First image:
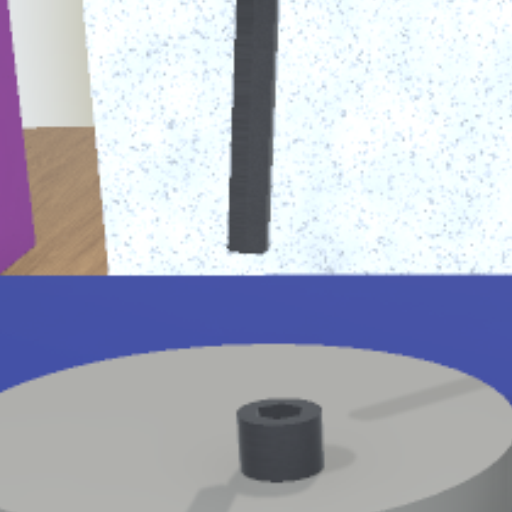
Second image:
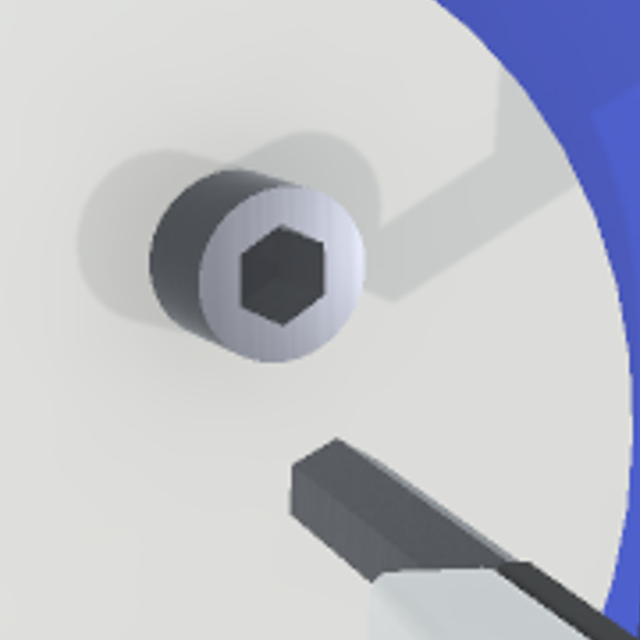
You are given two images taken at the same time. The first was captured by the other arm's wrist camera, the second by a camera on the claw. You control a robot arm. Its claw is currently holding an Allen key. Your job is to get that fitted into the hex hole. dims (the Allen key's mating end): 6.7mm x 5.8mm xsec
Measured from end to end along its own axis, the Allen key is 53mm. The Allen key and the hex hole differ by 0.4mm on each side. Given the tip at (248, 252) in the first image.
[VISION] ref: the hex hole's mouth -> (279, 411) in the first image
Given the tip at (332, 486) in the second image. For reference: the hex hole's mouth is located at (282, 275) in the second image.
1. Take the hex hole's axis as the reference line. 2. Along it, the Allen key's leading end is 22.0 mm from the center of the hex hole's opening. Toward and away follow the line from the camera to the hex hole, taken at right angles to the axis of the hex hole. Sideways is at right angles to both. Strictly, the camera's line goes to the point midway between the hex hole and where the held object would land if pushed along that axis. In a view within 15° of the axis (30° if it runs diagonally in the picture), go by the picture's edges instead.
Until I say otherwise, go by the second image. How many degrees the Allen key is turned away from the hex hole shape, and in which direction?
4.2° clockwise

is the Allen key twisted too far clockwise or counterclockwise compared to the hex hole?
clockwise

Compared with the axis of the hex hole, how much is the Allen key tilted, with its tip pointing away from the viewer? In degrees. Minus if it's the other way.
+7.8

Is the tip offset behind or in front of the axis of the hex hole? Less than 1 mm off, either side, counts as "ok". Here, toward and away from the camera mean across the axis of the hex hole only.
In front

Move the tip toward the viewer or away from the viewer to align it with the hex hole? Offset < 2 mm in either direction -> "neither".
neither

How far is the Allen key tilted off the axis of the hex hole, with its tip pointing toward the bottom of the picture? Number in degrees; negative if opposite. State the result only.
-3.6

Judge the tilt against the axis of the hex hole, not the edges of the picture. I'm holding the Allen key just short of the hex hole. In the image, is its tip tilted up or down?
Up
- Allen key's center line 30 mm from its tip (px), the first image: (256, 46)
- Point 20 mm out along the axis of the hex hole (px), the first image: (272, 281)
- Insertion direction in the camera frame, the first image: [0.01, 0.92, 0.40]
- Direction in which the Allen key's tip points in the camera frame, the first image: [-0.07, 0.96, 0.28]
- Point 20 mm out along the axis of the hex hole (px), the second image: (416, 326)
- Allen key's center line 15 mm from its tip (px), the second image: (410, 547)
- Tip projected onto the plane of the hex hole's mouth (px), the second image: (194, 413)
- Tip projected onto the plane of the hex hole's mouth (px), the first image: (256, 389)
